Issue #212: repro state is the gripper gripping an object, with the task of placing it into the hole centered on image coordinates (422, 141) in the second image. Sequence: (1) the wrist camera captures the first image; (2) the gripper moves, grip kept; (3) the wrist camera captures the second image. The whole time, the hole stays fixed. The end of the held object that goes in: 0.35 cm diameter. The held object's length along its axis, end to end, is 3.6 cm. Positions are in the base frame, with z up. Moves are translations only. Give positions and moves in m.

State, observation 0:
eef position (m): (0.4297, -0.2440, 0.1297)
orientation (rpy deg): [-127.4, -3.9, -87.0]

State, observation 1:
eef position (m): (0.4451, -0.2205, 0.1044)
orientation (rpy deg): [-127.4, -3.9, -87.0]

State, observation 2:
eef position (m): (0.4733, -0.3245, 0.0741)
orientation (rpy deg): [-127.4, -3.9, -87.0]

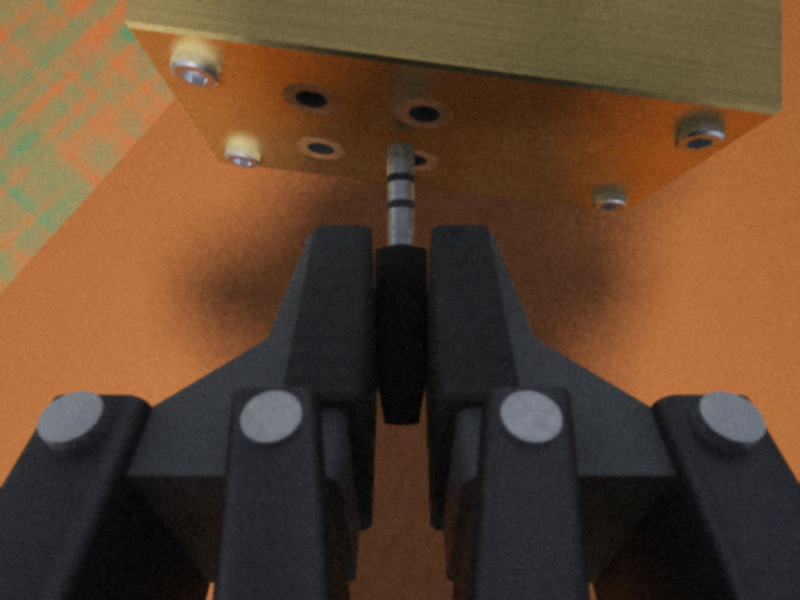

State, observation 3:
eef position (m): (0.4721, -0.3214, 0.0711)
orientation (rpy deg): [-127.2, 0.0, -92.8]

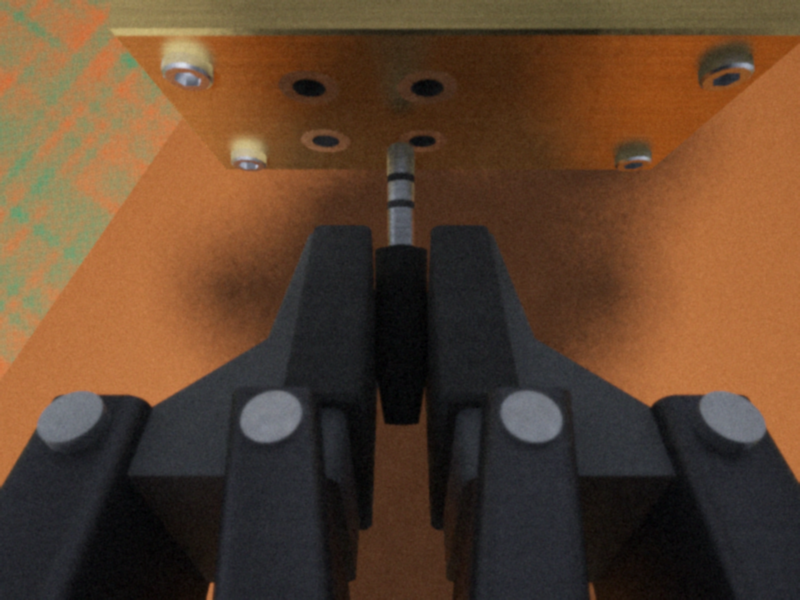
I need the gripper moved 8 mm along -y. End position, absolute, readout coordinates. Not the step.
(0.4721, -0.3294, 0.0711)
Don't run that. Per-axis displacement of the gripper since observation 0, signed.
(0.0424, -0.0774, -0.0586)
